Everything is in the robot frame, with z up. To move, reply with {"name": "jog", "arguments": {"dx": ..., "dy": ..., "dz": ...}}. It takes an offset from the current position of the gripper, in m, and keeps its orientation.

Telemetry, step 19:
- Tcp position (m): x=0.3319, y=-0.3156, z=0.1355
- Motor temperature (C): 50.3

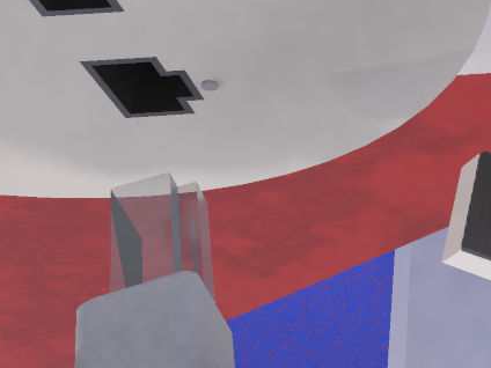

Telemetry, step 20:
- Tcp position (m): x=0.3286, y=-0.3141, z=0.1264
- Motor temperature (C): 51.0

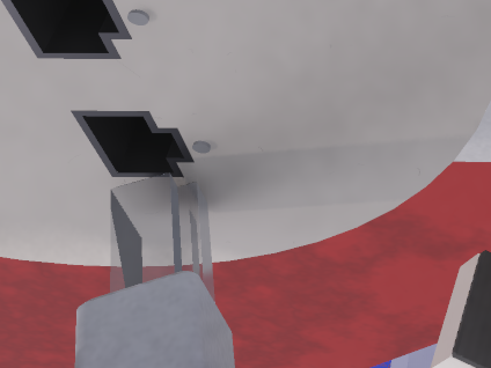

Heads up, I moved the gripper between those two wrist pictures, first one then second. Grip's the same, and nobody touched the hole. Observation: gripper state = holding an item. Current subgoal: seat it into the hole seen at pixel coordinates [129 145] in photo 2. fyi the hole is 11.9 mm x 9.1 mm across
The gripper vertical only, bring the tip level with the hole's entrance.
{"name": "jog", "arguments": {"dx": 0.0000, "dy": 0.0000, "dz": -0.0020}}

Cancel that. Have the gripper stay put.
{"name": "jog", "arguments": {"dx": 0.0000, "dy": 0.0000, "dz": 0.0000}}

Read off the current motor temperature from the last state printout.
51.0 C

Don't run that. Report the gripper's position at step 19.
x=0.3319, y=-0.3156, z=0.1355
